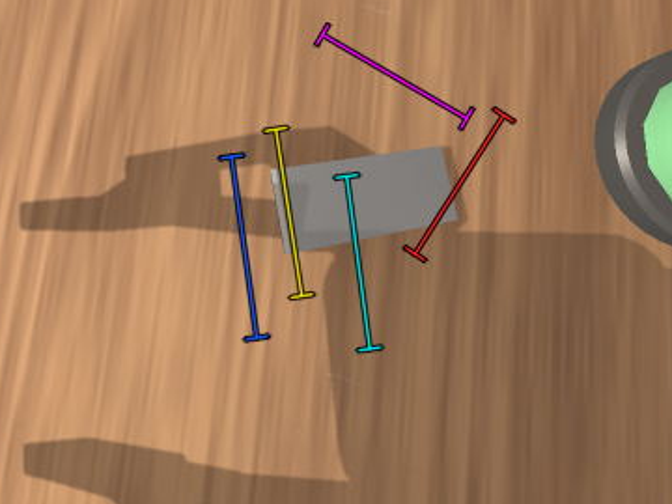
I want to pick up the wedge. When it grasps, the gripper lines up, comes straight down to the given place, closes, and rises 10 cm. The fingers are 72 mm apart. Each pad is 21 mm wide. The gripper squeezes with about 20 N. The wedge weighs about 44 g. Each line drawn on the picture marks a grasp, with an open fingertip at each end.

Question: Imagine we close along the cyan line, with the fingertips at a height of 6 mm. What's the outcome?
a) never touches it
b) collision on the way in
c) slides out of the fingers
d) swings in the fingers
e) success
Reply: b
